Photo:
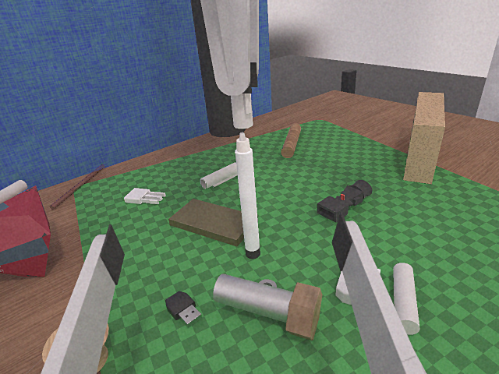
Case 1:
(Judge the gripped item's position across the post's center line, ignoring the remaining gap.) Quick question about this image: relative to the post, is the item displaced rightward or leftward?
It's displaced rightward.
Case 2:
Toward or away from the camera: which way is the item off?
Away from the camera
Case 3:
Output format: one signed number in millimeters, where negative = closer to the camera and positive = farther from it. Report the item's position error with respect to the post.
3.8
